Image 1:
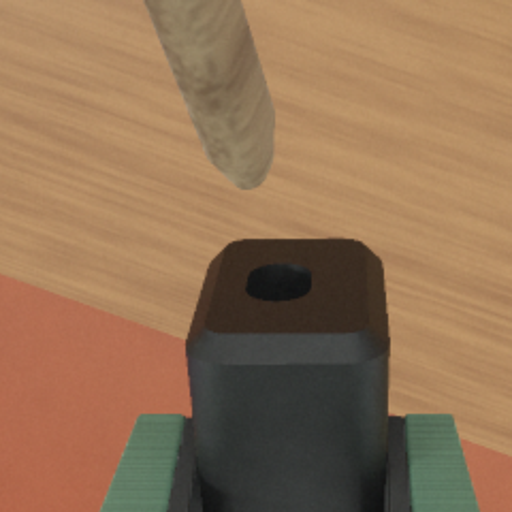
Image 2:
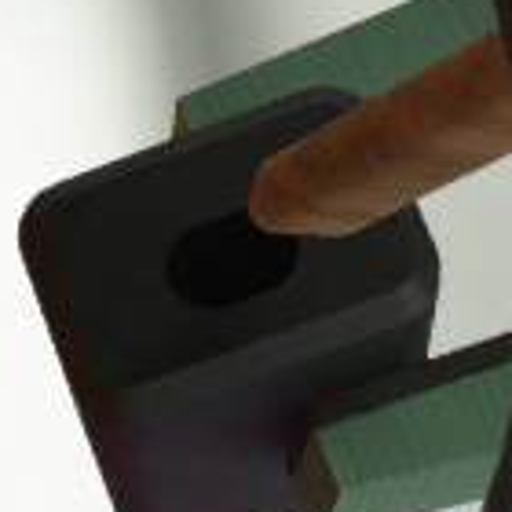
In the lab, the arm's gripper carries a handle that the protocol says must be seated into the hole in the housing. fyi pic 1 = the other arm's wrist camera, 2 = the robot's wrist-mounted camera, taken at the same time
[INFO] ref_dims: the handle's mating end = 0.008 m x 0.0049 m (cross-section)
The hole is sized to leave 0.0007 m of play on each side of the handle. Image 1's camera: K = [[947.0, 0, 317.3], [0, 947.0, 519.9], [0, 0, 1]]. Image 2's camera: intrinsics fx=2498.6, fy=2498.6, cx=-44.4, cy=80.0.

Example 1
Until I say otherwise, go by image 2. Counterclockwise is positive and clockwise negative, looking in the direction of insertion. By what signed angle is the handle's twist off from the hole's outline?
-19°
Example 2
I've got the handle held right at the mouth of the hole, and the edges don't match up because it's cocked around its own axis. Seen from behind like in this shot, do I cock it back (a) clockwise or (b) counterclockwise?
b
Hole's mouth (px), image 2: [232, 257]
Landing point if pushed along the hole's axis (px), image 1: [260, 294]
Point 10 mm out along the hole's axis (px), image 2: [228, 213]
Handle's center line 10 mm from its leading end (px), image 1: [218, 68]
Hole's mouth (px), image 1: [279, 281]
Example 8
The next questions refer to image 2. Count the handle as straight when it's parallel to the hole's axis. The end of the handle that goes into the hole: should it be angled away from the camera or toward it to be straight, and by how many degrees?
Toward the camera, 3°
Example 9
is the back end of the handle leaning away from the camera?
no
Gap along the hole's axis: 11.4 mm
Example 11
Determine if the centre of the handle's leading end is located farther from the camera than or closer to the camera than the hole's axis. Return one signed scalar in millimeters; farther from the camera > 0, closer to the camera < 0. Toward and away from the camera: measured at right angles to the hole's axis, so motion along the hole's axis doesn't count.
-0.5
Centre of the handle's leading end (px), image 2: [282, 210]
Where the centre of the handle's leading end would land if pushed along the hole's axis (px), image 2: [283, 262]
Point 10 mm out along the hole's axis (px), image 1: [274, 175]
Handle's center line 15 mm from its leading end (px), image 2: [400, 147]
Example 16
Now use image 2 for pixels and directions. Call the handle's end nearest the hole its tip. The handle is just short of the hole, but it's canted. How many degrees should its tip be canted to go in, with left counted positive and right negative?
-28°
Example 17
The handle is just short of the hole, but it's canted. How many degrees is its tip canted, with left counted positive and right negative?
+28°
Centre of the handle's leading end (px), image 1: [253, 169]
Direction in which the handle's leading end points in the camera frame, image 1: [0.22, 0.46, 0.86]
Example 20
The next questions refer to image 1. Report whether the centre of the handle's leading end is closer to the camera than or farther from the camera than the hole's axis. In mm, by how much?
3.0 mm closer
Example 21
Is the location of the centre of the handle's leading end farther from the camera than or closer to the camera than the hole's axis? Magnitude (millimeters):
3.0 mm closer
